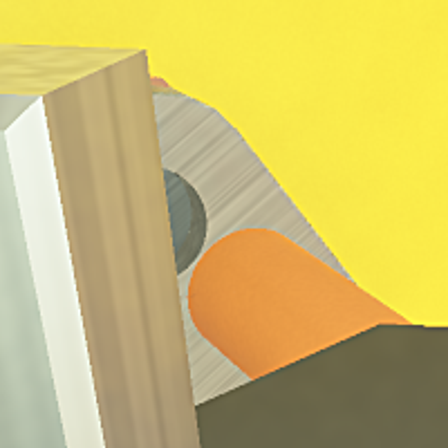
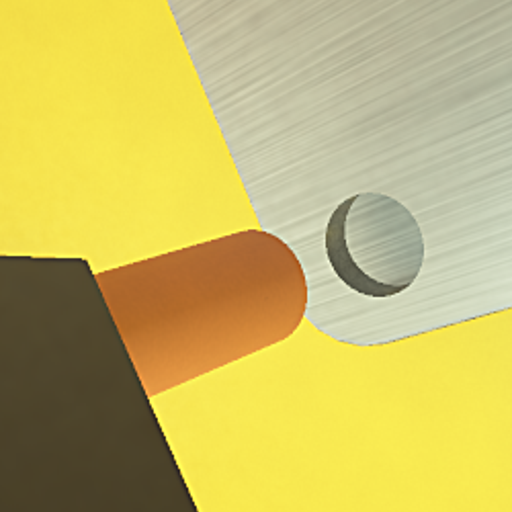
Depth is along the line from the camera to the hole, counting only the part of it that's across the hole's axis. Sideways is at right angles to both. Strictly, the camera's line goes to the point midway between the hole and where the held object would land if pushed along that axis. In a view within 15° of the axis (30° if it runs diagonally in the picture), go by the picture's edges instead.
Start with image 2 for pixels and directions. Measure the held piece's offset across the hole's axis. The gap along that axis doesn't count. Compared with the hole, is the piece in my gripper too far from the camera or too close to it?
It's too far from the camera.
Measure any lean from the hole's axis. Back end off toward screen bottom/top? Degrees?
Toward screen top, 5°
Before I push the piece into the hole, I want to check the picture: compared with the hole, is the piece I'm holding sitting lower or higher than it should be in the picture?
higher
